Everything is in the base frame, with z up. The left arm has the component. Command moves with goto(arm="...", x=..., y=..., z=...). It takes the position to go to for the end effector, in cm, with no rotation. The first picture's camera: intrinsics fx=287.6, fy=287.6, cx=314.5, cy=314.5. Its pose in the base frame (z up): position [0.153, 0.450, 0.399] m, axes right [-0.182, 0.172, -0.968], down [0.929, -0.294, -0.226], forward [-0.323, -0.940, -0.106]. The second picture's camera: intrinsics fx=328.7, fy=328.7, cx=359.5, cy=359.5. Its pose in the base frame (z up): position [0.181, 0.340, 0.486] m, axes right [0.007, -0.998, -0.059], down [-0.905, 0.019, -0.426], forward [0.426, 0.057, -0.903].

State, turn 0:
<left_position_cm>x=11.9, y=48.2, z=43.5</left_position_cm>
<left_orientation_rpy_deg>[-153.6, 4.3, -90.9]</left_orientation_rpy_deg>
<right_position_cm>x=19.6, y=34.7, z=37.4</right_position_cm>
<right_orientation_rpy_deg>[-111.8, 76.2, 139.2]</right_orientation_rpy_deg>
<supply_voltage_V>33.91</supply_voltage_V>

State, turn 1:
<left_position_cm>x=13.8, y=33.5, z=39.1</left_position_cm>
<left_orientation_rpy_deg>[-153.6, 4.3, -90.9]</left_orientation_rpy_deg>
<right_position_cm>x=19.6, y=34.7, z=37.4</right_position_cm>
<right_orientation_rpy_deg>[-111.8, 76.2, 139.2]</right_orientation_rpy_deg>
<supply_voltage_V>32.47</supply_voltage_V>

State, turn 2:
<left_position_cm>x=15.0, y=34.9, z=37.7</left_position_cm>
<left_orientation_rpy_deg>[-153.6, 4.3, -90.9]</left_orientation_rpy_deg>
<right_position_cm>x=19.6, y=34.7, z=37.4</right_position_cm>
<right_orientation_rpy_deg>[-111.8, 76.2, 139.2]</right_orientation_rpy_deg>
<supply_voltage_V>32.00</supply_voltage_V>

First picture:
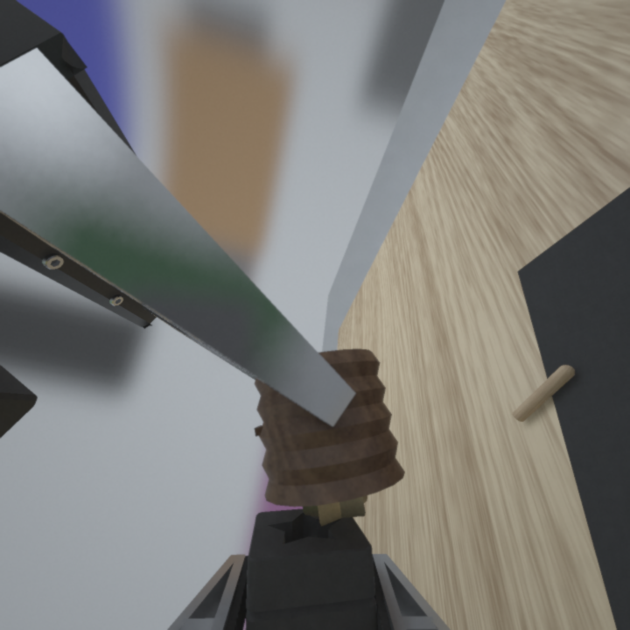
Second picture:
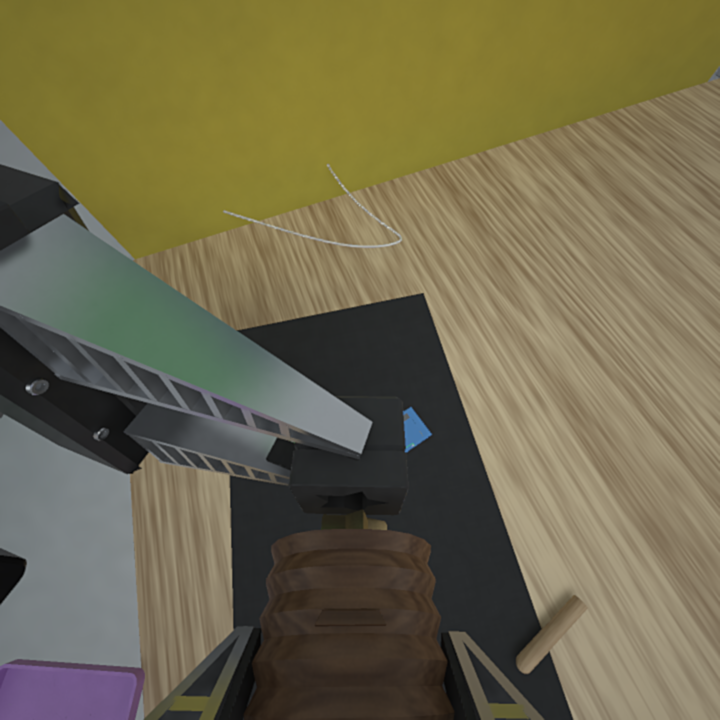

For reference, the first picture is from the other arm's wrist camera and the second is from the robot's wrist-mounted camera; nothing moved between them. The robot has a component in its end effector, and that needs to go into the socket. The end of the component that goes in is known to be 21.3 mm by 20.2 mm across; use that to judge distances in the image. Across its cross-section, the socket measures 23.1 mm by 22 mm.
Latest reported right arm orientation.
[-111.8, 76.2, 139.2]
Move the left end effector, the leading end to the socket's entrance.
goto(arm="left", x=15.5, y=34.9, z=38.6)
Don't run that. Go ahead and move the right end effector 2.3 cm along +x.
goto(arm="right", x=21.9, y=34.7, z=37.4)
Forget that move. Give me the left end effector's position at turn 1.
x=13.8, y=33.5, z=39.1
